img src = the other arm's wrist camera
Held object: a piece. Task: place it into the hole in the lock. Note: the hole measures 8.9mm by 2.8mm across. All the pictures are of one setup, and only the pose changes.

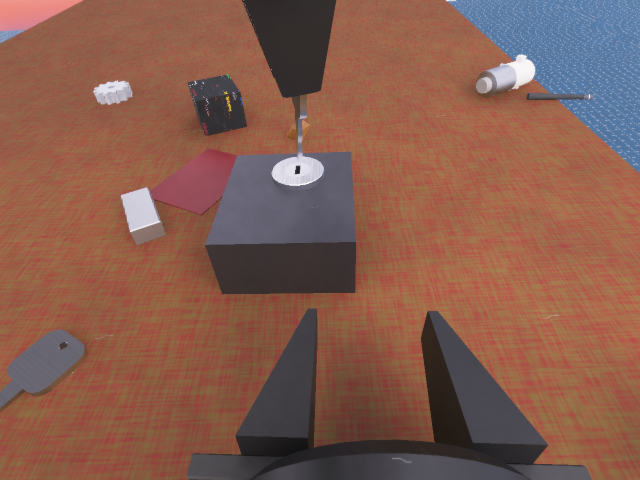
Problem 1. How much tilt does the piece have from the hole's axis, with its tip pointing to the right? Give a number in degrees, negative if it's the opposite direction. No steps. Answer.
-4

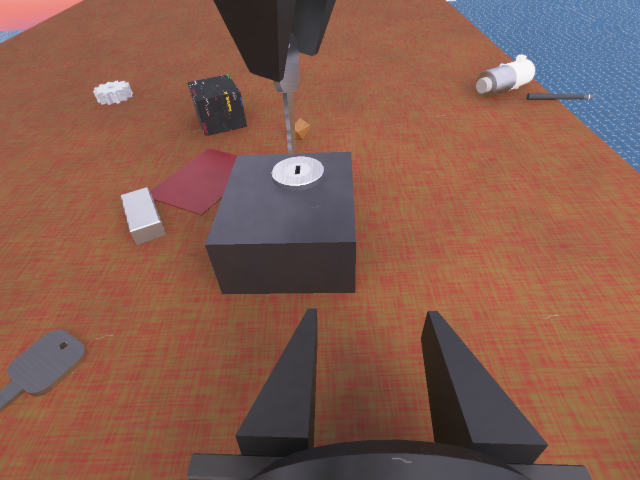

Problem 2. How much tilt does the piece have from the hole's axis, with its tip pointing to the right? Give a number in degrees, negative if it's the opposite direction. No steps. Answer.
-3

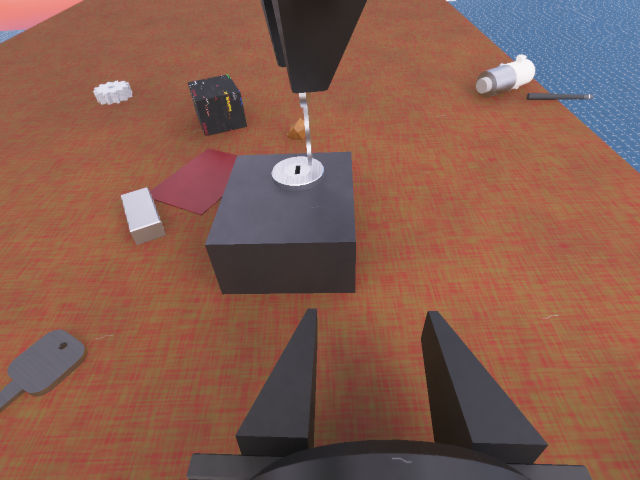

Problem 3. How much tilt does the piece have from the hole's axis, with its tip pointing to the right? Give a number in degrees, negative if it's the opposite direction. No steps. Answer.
-1

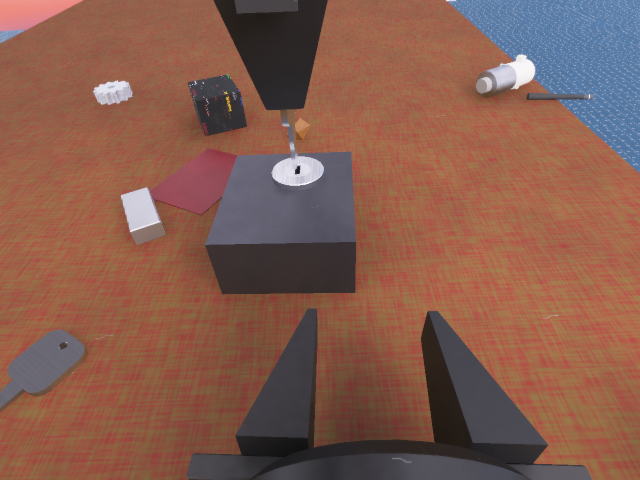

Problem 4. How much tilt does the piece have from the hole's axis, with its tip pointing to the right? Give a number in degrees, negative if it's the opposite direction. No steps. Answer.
-1

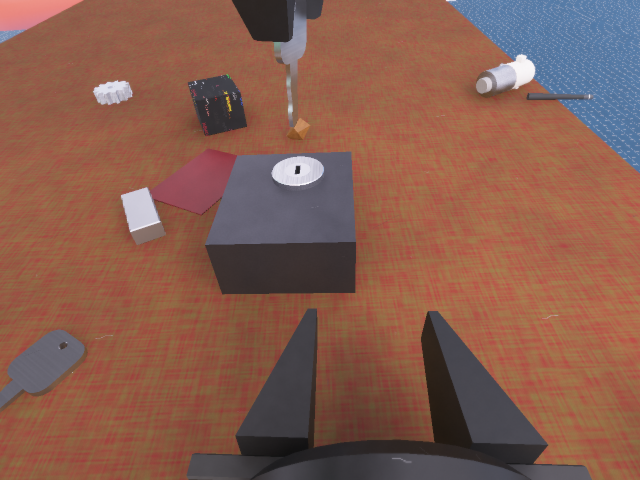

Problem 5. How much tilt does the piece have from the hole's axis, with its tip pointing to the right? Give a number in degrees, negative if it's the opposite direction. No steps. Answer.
-5

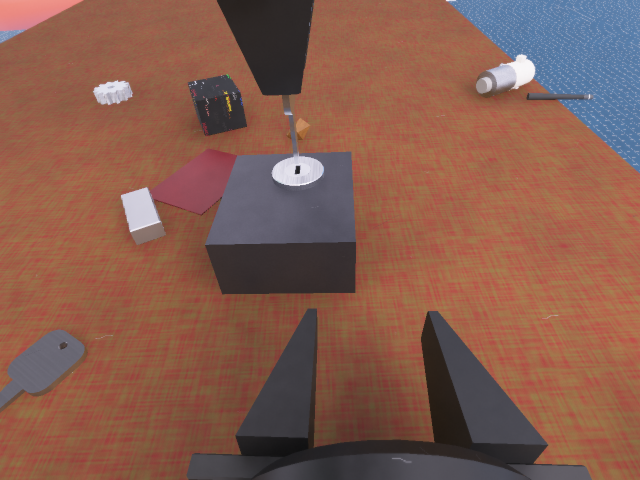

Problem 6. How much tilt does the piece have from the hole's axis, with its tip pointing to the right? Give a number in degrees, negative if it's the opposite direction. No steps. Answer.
0

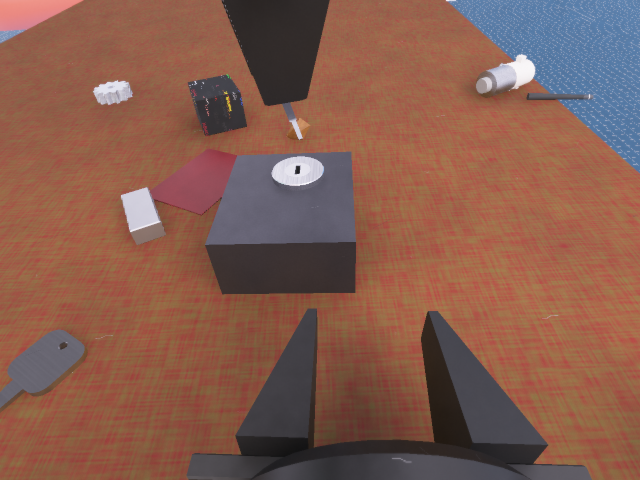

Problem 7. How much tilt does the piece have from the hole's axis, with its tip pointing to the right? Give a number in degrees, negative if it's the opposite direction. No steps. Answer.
9

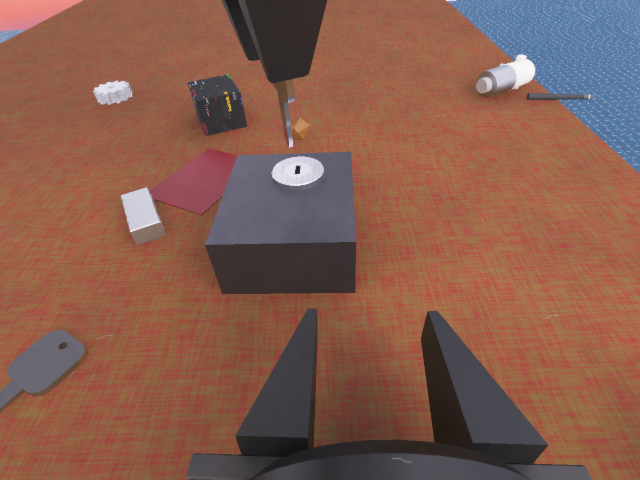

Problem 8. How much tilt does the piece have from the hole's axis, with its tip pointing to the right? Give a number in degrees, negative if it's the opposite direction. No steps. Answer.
1
